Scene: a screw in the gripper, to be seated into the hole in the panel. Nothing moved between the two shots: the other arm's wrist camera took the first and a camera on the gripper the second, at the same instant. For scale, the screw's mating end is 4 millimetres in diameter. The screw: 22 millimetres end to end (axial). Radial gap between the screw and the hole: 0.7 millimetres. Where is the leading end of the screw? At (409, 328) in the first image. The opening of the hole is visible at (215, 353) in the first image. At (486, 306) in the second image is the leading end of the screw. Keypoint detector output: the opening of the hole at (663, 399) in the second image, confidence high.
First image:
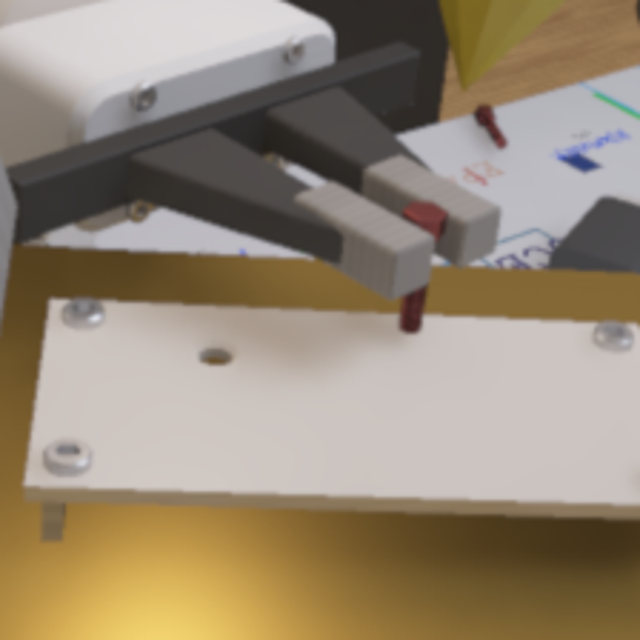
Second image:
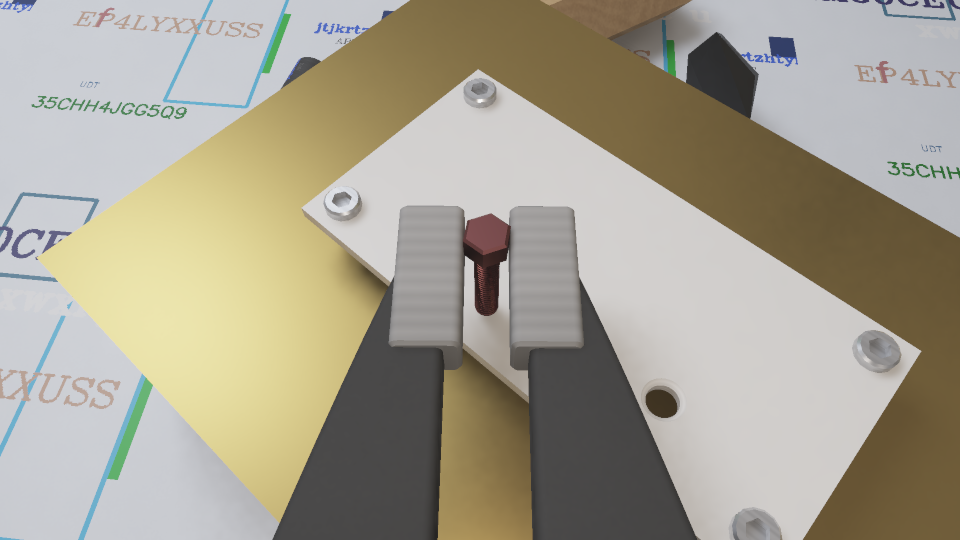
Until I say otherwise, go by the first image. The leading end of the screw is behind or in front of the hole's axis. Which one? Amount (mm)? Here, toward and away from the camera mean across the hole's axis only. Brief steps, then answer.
The first image: bottom at (409, 328), hole at (215, 353)
The second image: bottom at (486, 306), hole at (663, 399)
Let g be the gap along the axis, d the offset away from the first image's camera, and s the offset to the right in the first image
s ≈ 30.1 mm
In the first image it looks 6.0 mm out along the axis: 0.84 g + 0.55 d - 0.04 s = 6.0
In the second image it looks -2.4 mm out along the axis: 0.42 g - 0.88 d + 0.2 s = -2.4
Solving: g = 1.8 mm, d = 10.4 mm
So: 10.4 mm behind
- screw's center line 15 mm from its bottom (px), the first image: (420, 247)
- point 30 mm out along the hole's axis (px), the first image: (227, 182)
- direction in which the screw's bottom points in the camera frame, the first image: [-0.11, 0.86, 0.51]
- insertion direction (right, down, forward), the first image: [-0.11, 0.86, 0.51]
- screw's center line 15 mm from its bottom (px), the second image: (486, 258)
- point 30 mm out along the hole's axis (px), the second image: (718, 309)
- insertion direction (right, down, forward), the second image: [0.01, 0.52, 0.85]
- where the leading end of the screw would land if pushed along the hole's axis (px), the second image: (486, 310)
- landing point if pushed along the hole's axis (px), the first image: (408, 337)
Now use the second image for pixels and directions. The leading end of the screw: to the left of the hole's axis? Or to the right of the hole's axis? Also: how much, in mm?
31.0 mm left
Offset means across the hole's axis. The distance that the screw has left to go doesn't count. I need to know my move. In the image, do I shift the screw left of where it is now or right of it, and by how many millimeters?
Right of it, 31.0 mm
